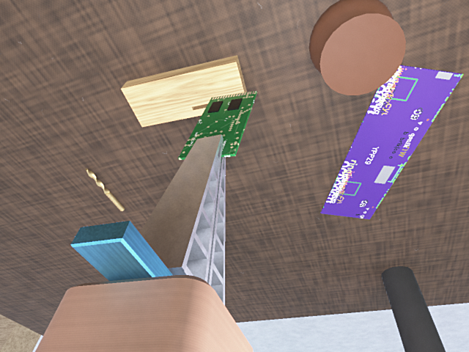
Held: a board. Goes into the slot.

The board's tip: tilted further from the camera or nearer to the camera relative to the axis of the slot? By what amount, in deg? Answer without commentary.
4° nearer

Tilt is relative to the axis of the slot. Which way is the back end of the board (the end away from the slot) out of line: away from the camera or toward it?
Away from the camera

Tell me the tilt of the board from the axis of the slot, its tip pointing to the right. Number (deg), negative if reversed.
8

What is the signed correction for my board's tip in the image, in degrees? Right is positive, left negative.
-8°

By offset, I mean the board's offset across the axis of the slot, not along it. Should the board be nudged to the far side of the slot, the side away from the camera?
Yes

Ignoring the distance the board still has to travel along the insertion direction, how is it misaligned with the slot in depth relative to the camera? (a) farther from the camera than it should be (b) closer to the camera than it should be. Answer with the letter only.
b

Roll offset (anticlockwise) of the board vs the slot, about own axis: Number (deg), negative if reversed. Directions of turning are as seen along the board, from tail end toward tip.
1

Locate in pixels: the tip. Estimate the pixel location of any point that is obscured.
(233, 94)

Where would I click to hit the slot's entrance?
(213, 104)

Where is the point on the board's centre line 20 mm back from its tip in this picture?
(227, 110)

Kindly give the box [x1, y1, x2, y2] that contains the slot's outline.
[191, 98, 235, 110]

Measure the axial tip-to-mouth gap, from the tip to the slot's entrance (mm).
14.2

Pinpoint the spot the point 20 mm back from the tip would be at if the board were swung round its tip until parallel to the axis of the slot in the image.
(231, 109)

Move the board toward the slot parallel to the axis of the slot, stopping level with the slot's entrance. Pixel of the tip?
(235, 86)

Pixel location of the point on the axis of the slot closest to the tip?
(211, 113)

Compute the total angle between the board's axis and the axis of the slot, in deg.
9
